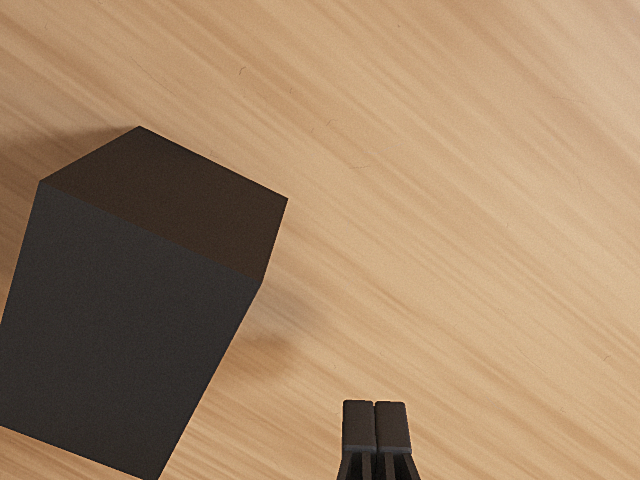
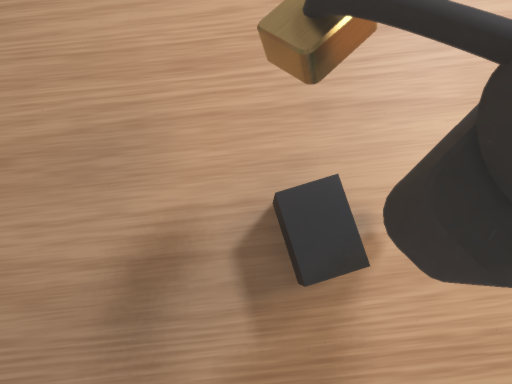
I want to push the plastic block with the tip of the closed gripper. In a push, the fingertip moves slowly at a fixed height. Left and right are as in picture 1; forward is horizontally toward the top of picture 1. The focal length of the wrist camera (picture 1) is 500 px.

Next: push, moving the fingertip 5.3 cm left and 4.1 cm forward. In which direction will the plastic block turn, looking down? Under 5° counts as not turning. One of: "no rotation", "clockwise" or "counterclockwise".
counterclockwise

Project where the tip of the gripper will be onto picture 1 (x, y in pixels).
(165, 290)

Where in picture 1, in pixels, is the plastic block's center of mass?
(147, 296)

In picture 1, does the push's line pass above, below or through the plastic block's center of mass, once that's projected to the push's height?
Above it

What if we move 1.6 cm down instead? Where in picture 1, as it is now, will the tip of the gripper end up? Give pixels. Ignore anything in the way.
(370, 384)
